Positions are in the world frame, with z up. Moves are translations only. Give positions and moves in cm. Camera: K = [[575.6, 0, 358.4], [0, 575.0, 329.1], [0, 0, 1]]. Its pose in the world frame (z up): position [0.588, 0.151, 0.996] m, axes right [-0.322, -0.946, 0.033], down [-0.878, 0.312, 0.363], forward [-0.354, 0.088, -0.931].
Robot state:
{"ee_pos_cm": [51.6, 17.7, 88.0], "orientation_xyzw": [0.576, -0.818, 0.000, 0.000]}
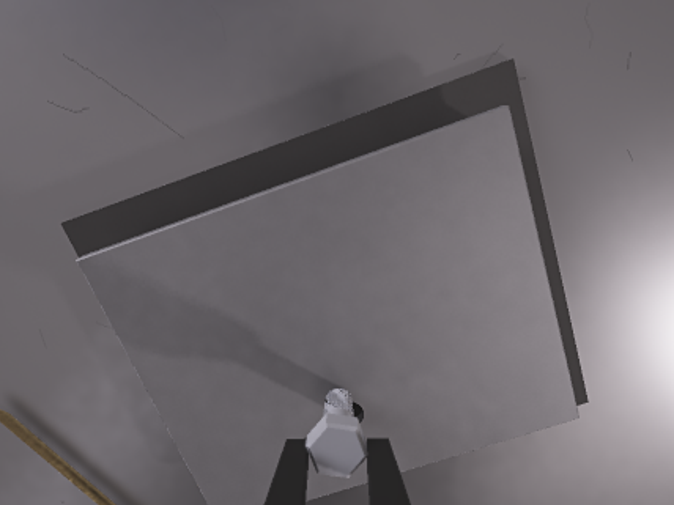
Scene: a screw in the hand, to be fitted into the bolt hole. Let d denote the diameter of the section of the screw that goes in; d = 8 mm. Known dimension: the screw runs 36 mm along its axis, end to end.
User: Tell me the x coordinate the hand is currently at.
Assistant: 51.6
